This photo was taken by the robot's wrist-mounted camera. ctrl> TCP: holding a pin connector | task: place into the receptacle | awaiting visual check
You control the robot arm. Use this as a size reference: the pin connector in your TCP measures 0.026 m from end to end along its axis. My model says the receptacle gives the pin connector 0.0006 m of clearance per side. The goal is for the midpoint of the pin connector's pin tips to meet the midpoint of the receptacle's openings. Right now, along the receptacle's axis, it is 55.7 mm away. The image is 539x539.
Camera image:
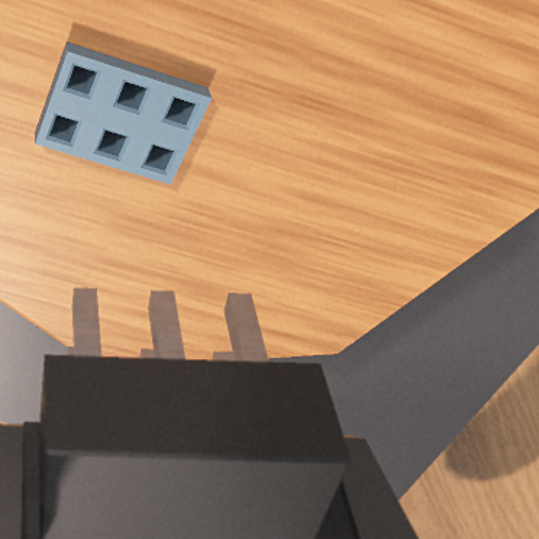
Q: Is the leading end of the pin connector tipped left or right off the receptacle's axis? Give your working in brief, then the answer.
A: Leading end at [155, 329]
20 mm back along its center line: [175, 469]
If it were straight, that would be at [179, 462]
The difference has a component of 6.0 px left
At about 11.0 px/mm, that's 6.0 / 11.0 = 0.5 mm
Its rear end leans asin(0.5 / 20) = 1° that way, so its leading end points right
=> Right

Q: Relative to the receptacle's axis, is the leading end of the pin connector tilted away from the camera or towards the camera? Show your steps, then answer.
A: If it were straight, the pin connector would be seen about 38° from end-on
It's seen about 41° from end-on
Its rear end leans 41 - 38 = 3° away from the camera, so its leading end points towards the camera
=> Towards

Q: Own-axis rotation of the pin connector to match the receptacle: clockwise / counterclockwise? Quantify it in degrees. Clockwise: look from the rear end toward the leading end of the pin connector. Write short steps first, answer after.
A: Across its leading end, its midline runs from [69, 326] to [240, 332]
Matched to the receptacle, that would run from [74, 308] to [233, 349]
So it's rolled about 16° counterclockwise
=> Clockwise, 16 degrees

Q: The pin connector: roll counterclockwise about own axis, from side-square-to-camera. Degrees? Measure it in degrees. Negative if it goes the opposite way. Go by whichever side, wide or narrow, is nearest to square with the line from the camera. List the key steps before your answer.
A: Across its leading end, its midline runs from [69, 326] to [240, 332]
Square to the camera, that would run from [70, 342] to [242, 315]
So it's rolled about 14° clockwise
=> -14

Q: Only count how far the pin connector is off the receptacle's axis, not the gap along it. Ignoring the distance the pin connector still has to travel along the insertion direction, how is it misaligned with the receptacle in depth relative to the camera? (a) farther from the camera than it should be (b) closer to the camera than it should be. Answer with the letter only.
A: b

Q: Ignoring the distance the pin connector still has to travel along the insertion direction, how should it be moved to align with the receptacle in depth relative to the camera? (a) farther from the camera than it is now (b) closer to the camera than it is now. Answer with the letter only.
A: a

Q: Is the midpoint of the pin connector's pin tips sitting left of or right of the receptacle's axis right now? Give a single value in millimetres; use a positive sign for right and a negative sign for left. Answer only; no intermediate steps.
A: -0.6

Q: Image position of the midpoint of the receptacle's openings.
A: [121, 121]

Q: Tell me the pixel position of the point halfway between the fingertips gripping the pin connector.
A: [168, 450]
